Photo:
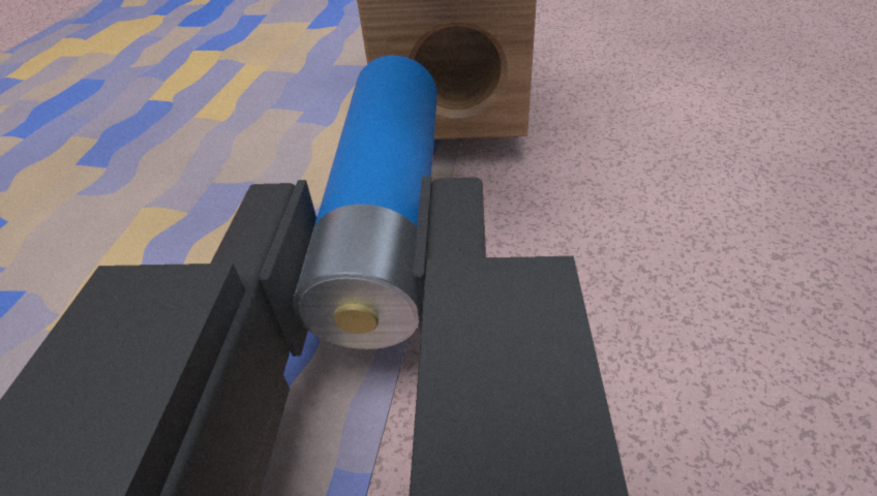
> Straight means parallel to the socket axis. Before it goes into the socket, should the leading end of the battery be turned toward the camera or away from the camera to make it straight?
away
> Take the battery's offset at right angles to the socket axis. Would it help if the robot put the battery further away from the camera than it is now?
No
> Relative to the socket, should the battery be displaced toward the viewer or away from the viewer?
Toward the viewer
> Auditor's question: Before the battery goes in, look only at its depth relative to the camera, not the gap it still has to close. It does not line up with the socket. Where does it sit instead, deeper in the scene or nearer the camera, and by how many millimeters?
Deeper in the scene, 3.1 mm
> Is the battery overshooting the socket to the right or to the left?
left
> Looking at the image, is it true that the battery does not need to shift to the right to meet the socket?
No
